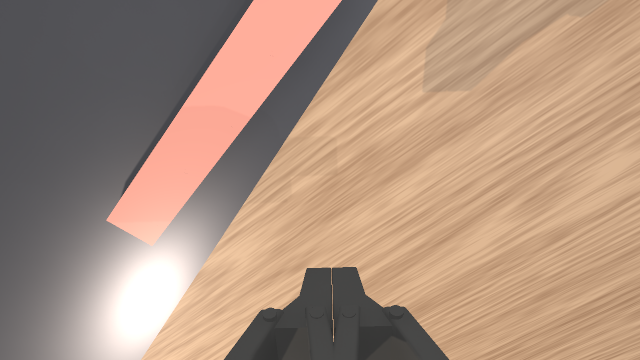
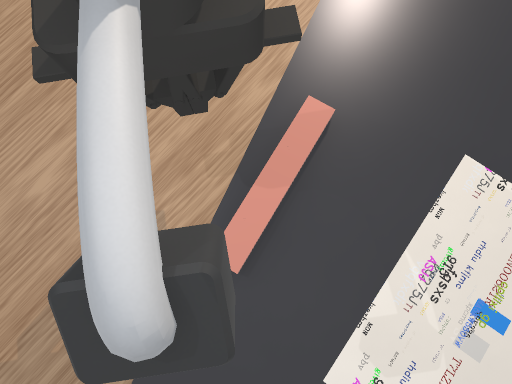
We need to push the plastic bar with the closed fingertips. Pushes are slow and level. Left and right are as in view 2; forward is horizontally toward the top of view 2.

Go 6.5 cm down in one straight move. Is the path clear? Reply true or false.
false
